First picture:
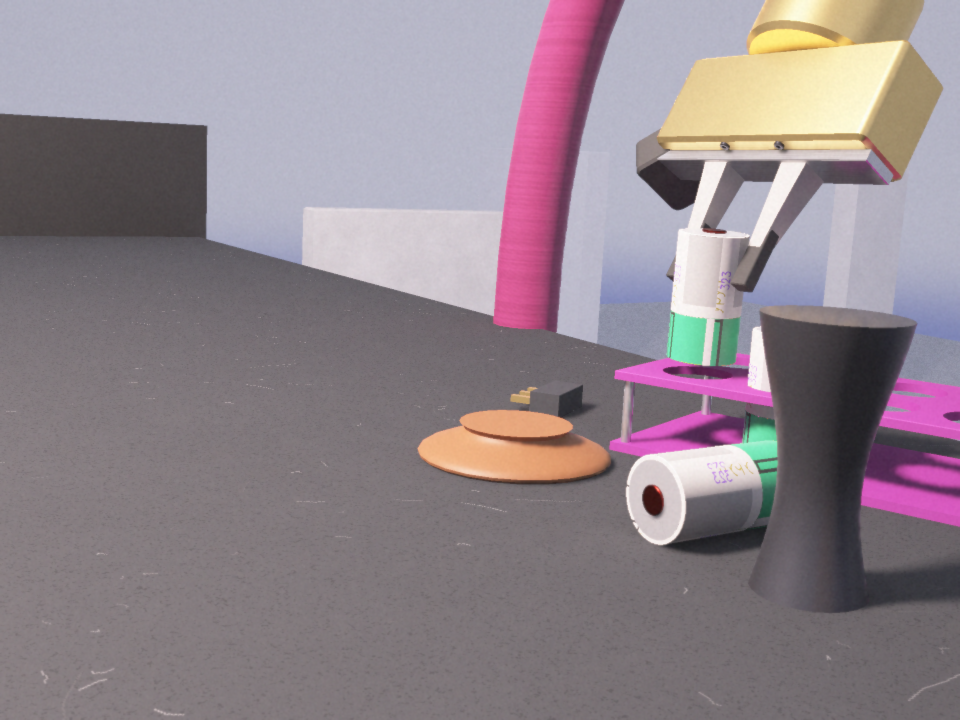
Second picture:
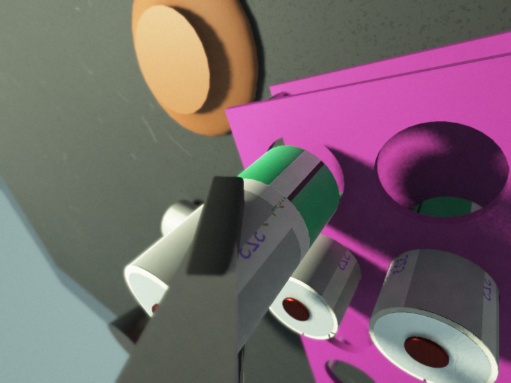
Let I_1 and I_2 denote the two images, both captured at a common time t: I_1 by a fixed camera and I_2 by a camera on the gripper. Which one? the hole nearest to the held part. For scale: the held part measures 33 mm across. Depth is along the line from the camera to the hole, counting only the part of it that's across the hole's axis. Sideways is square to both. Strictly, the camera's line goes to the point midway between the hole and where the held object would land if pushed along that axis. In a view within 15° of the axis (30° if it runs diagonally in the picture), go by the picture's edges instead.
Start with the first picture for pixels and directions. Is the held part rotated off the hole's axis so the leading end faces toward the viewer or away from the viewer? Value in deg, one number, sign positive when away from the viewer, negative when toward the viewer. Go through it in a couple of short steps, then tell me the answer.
If it were straight, the held part would be seen about 81° from end-on
It's seen about 78° from end-on
Its rear end leans 81 - 78 = 3° toward the viewer, so its leading end points away from the viewer
=> 3

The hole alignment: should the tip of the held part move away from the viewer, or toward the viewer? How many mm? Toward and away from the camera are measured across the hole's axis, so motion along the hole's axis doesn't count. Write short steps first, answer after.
The first picture: leading end at (700, 358), hole at (697, 372)
The second picture: leading end at (296, 186), hole at (301, 176)
Let g be the gap along the axis, d the offset away from the first picture's camera, and s the offset to the right in the first picture
s ≈ 1.0 mm
In the first picture it looks 6.9 mm out along the axis: 0.98 g + 0.18 d = 6.9
In the second picture it looks 3.8 mm out along the axis: 0.64 g - 0.74 d + 0.19 s = 3.8
Solving: g = 6.8 mm, d = 1.0 mm
=> 1.0 mm toward

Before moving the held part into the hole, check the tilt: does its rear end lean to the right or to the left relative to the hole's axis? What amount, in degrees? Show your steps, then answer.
Leading end at (700, 358)
50 mm back along its center line: (711, 255)
If it were straight, that would be at (709, 255)
The difference has a component of 2.1 px to the right
At about 2.15 px/mm, that's 2.1 / 2.15 = 1.0 mm
Its rear end leans asin(1.0 / 50) = 1° that way, so its leading end points to the left
=> 1 degree right
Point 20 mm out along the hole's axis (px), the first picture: (701, 331)
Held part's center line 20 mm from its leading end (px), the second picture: (266, 218)
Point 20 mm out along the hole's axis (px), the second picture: (274, 203)
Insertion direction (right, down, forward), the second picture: [0.55, -0.50, 0.67]
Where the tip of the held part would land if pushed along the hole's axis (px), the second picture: (304, 177)
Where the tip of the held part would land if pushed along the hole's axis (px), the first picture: (699, 372)
